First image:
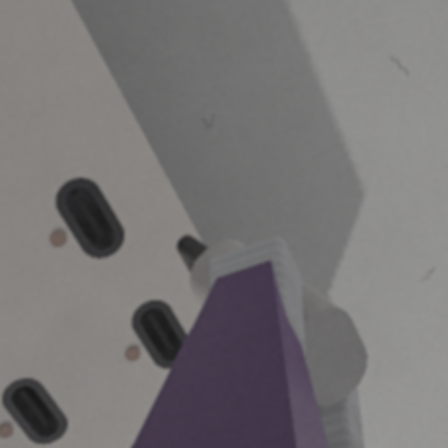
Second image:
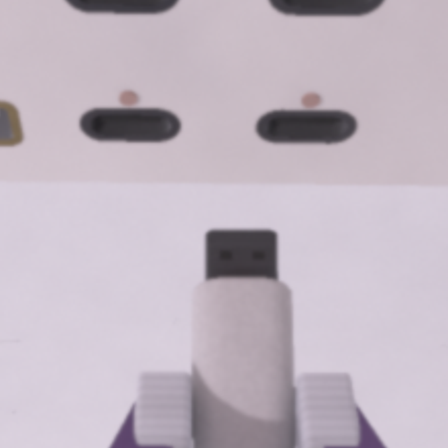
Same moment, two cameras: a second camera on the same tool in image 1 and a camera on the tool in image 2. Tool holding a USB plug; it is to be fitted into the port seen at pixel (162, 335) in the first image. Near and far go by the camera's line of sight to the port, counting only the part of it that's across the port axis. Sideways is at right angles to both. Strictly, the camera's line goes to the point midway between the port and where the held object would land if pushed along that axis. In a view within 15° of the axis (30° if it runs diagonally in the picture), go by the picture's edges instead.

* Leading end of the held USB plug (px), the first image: (195, 263)
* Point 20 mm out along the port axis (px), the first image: (214, 423)
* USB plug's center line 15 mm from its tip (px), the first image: (264, 312)
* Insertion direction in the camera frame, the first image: [-0.35, -0.49, 0.80]
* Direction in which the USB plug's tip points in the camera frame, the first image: [-0.51, -0.38, 0.77]
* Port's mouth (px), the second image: (130, 125)
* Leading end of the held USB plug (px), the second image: (241, 232)
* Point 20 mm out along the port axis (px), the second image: (123, 277)
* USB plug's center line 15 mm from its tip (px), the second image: (242, 358)
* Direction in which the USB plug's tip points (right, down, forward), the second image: [0.00, -0.96, 0.27]
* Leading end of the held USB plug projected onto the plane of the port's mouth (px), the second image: (240, 170)
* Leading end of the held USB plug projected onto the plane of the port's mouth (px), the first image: (172, 230)
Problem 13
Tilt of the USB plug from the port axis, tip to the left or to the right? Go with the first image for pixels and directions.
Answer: Left
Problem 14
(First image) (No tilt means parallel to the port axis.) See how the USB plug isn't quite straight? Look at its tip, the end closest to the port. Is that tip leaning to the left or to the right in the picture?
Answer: Left
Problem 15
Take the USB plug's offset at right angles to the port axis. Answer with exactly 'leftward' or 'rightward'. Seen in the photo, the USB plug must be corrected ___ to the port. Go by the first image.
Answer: leftward
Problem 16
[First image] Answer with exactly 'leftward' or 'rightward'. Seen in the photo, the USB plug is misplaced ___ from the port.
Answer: rightward
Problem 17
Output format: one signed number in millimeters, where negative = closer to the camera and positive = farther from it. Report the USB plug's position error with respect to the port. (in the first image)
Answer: -12.3
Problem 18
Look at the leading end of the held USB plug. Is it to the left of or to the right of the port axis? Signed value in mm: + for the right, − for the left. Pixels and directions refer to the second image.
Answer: +12.6
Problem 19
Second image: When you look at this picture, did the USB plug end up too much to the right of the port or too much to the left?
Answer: right
